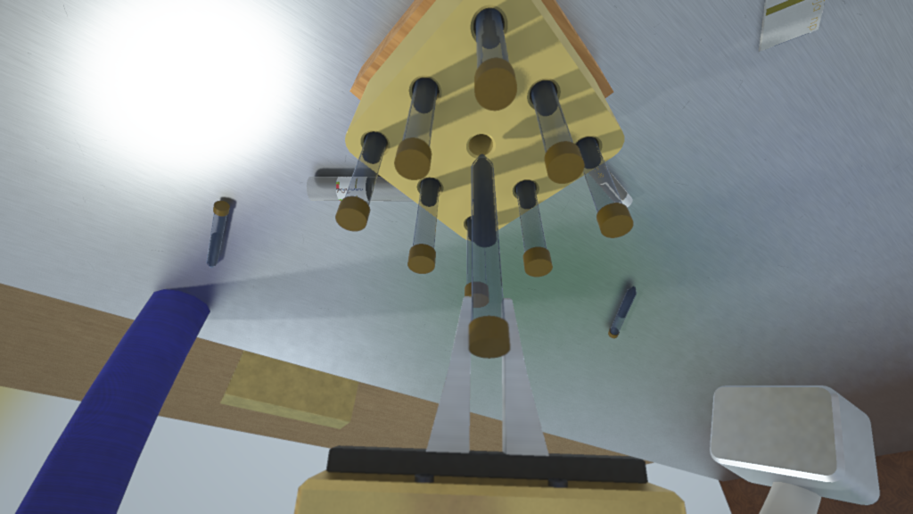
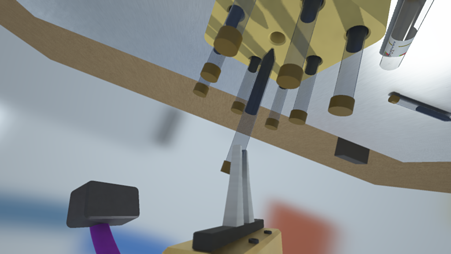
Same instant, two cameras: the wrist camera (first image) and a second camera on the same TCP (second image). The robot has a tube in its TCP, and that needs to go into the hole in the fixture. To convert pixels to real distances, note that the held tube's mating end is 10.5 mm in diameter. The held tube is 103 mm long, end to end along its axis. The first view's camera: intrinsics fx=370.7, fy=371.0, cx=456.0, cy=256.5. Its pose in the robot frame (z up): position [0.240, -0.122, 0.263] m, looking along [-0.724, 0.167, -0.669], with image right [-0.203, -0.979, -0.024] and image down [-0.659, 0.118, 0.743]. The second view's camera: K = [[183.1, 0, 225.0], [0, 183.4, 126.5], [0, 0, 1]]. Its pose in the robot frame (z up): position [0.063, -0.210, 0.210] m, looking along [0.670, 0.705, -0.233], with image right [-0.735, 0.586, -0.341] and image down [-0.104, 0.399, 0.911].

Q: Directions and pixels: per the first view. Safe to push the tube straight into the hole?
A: Yes. It's lined up and straight, so guide it straight in.
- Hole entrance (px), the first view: (480, 146)
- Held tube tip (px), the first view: (481, 156)
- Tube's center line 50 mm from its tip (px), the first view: (484, 227)
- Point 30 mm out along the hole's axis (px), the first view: (482, 182)
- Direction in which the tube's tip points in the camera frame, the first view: [0.02, -0.74, 0.67]
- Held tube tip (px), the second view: (272, 48)
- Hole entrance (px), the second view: (277, 38)
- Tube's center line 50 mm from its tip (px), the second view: (253, 104)
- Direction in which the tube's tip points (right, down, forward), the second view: [0.34, -0.91, 0.23]
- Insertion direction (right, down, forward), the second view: [0.34, -0.91, 0.23]
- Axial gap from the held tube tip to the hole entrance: 10 mm
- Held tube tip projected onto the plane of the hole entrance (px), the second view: (276, 38)
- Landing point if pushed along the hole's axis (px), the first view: (481, 145)
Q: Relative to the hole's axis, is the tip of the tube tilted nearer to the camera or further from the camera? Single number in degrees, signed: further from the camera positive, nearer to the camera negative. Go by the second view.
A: 0
